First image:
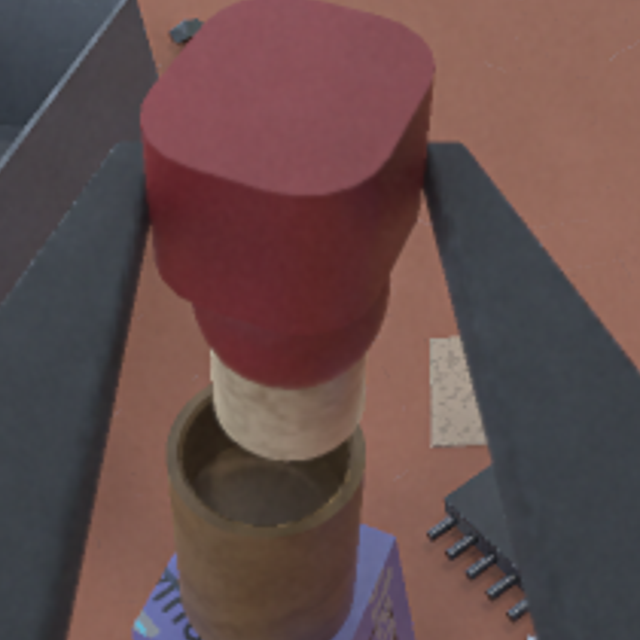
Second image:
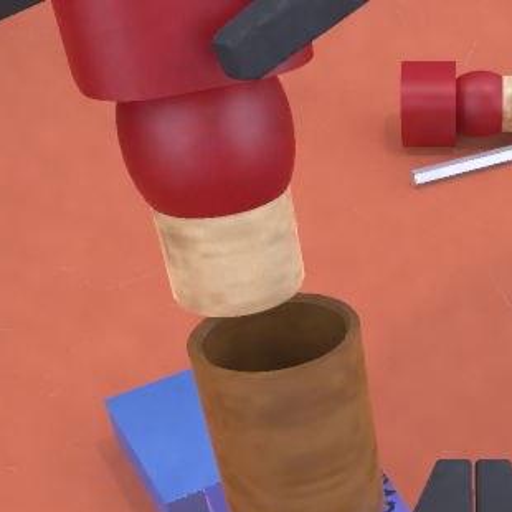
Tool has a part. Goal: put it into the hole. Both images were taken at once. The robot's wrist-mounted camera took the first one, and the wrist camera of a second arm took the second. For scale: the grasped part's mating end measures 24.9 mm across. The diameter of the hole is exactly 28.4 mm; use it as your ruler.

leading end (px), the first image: [289, 400]
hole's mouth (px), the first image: [265, 449]
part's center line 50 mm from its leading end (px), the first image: [290, 179]
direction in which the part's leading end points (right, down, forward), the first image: [0.01, 0.73, 0.68]
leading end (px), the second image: [240, 287]
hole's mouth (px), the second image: [273, 332]
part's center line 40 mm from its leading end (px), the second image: [194, 70]
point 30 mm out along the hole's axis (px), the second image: [243, 183]
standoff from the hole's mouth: 9.6 mm
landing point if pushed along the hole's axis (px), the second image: [249, 332]
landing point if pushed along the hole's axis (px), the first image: [289, 435]
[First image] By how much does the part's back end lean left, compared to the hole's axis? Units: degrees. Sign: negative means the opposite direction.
0
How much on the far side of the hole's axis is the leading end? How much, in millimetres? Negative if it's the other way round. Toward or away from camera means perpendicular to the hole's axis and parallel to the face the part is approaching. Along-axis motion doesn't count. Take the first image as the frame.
2.8
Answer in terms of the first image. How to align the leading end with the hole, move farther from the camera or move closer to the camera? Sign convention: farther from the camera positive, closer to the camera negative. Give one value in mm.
-2.8
